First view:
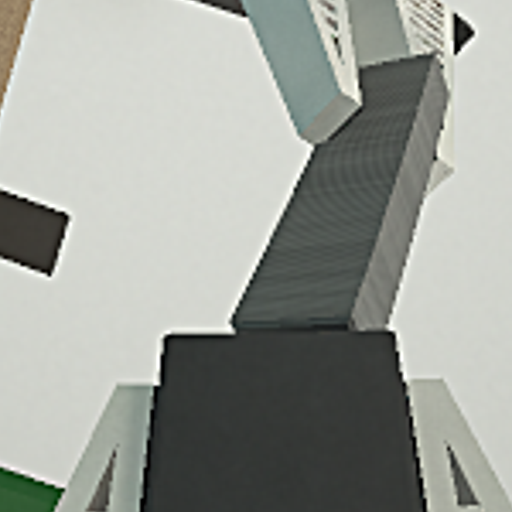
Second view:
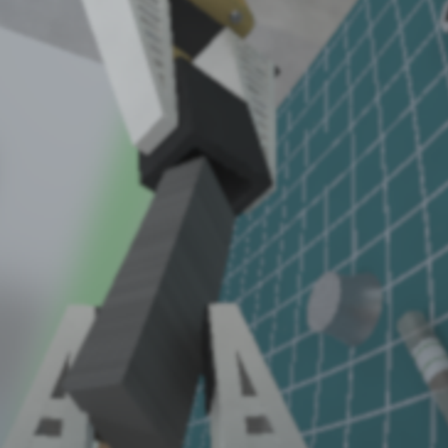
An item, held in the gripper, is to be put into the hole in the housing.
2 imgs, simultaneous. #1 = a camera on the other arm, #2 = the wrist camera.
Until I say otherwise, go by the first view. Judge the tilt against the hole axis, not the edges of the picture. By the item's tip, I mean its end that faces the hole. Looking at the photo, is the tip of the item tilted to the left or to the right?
To the left.

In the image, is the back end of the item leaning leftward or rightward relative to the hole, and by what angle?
Rightward, 19°

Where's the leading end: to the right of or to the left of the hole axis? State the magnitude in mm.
2.8 mm right

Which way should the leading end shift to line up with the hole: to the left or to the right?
left

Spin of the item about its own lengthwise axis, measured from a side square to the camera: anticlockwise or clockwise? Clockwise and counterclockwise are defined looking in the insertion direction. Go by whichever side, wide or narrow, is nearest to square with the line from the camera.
clockwise

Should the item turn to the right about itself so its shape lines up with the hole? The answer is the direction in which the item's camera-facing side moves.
yes

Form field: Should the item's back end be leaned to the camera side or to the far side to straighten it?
The back end should be leaned 2° to the camera side.

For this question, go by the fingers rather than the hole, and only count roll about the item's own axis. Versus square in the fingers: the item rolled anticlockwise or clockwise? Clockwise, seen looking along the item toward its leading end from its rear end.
anticlockwise
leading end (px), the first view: [300, 349]
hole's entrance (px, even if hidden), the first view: [279, 381]
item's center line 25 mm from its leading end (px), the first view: [346, 229]
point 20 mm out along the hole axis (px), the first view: [276, 270]
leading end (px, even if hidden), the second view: [201, 193]
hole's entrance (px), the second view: [207, 184]
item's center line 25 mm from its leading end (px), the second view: [181, 253]
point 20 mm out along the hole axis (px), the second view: [218, 242]
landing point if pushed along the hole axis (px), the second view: [199, 179]
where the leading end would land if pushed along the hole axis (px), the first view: [301, 381]
